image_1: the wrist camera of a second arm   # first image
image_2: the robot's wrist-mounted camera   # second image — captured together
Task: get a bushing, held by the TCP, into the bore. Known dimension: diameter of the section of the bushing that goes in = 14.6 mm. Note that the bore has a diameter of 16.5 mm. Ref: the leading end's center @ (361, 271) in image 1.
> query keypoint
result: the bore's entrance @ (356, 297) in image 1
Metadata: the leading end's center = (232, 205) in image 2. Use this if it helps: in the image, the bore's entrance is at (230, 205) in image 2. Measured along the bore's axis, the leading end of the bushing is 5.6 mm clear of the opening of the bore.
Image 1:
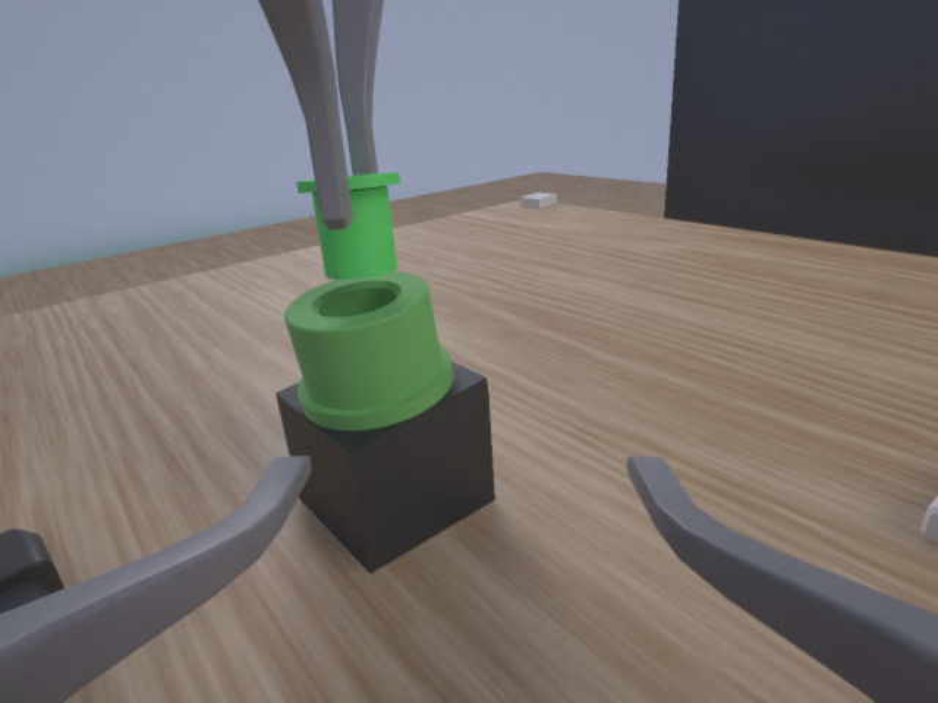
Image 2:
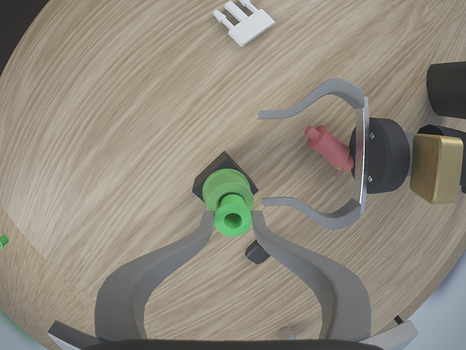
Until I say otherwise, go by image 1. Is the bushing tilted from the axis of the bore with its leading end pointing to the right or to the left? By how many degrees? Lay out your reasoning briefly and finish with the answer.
Leading end at (361, 271)
10 mm back along its center line: (354, 222)
If it were straight, that would be at (350, 224)
The difference has a component of 4.7 px to the right
At about 5.12 px/mm, that's 4.7 / 5.12 = 0.9 mm
Its rear end leans asin(0.9 / 10) = 5° that way, so its leading end points to the left
So: Left, 5°
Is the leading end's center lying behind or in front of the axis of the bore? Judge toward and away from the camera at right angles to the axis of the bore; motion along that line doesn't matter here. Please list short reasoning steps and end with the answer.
Image 1: leading end at (361, 271), bore at (356, 297)
Image 2: leading end at (232, 205), bore at (230, 205)
Let g be the gap along the axis, d the offset away from image 1's camera, and s the offset to the right in image 1
s ≈ 2.2 mm
In image 1 it looks 4.9 mm out along the axis: 0.94 g + 0.35 d = 4.9
In image 2 it looks 1.0 mm across the axis (right is positive): -1.0 d = 1.0
Solving: g = 5.6 mm, d = -1.0 mm
So: In front
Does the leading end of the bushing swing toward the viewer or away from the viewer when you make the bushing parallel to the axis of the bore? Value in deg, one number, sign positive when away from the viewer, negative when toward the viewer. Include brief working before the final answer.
If it were straight, the bushing would be seen about 72° from end-on
It's seen about 80° from end-on
Its rear end leans 80 - 72 = 8° away from the viewer, so its leading end points toward the viewer
So: 8
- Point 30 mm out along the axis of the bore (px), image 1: (320, 149)
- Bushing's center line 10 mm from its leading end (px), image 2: (232, 213)
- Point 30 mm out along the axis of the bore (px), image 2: (240, 232)
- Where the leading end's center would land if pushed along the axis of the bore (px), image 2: (231, 201)
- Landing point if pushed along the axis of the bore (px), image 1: (367, 297)
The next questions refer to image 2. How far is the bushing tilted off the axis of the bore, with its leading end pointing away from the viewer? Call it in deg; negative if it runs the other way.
5
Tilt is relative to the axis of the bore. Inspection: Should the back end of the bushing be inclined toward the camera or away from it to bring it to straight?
The back end should be inclined 5° away from the camera.
